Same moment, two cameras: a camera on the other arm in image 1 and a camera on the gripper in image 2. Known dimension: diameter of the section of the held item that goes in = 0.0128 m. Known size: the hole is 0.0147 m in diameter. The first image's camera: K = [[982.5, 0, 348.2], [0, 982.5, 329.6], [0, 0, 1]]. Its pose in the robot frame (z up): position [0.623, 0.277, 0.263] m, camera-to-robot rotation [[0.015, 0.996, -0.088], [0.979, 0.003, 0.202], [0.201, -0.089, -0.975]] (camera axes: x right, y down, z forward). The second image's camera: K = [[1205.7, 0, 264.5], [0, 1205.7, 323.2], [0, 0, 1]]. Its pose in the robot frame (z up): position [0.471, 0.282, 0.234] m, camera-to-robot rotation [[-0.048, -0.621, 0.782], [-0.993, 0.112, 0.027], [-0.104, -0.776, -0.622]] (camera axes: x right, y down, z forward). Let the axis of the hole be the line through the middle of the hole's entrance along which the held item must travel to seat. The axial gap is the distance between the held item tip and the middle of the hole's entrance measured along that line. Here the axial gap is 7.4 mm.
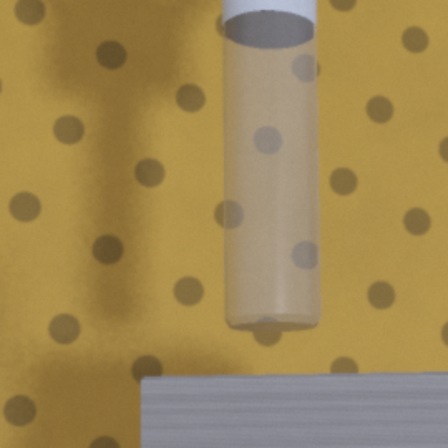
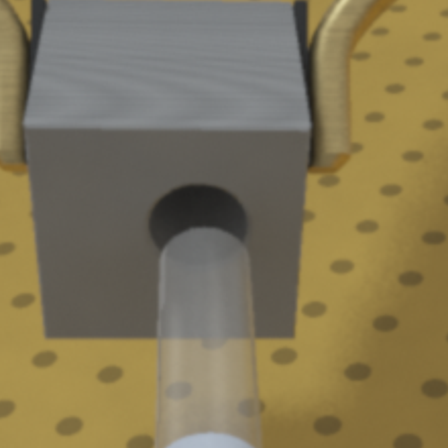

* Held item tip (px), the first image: [273, 327]
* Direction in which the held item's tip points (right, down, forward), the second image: [-0.05, -0.64, 0.77]
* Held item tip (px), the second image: [204, 260]

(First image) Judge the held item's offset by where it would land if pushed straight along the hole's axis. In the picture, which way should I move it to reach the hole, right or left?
right

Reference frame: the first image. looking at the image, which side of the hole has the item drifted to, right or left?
left
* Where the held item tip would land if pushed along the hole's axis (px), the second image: [204, 230]
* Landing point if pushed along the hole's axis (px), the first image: [273, 383]
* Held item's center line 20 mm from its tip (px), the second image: [206, 353]
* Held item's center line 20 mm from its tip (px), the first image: [271, 179]
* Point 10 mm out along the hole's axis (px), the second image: [199, 269]
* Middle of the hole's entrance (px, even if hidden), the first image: [279, 383]
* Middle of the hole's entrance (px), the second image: [198, 228]

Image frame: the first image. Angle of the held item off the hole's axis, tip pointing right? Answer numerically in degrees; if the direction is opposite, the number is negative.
0
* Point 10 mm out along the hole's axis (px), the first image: [279, 307]

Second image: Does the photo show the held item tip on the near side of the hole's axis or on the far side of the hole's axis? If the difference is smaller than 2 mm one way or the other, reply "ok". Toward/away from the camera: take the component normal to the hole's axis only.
ok
